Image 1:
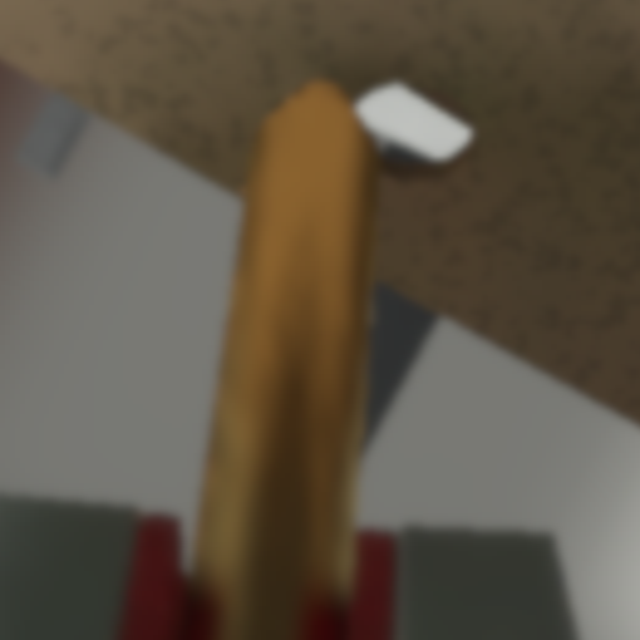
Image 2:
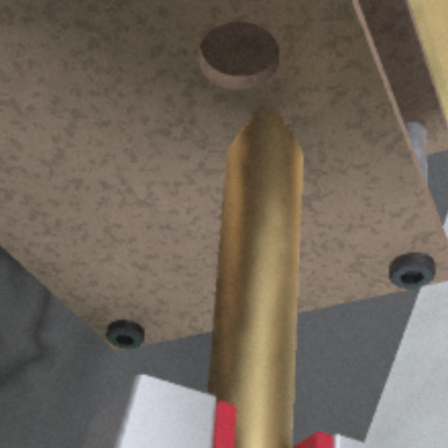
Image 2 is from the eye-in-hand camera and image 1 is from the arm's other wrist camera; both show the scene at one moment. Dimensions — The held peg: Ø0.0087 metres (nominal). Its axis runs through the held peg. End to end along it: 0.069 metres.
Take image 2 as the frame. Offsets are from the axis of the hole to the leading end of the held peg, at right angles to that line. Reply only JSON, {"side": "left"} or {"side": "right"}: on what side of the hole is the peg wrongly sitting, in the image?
{"side": "right"}
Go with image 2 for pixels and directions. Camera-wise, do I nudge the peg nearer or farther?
nearer
